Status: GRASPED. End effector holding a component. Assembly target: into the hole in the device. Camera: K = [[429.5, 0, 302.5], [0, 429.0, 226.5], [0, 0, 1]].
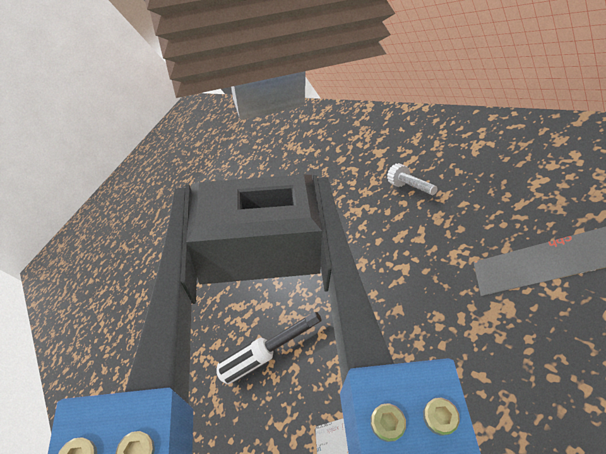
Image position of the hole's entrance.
(266, 196)

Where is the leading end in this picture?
(269, 104)

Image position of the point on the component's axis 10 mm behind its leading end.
(264, 43)

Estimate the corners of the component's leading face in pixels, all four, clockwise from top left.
(235, 101), (295, 88), (303, 106), (241, 120)

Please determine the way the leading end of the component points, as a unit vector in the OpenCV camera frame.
[-0.01, 0.49, 0.87]

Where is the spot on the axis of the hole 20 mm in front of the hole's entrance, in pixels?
(258, 111)

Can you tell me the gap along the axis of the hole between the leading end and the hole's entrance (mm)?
27.2 mm

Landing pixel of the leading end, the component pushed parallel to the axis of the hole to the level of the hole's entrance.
(278, 231)

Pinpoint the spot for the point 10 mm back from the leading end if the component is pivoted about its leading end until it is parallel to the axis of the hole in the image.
(264, 33)

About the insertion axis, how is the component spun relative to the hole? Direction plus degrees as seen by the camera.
CCW 11.5°

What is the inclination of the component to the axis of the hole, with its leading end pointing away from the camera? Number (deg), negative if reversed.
13.5

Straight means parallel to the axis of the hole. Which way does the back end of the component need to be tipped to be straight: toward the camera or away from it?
The back end needs to be tipped away from the camera.

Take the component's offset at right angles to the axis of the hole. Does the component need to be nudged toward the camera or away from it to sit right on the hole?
Away from it

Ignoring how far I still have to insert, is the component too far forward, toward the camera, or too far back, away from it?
It's too far forward.

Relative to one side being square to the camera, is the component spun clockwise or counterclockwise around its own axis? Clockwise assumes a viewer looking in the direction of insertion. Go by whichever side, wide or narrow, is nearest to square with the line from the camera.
counterclockwise
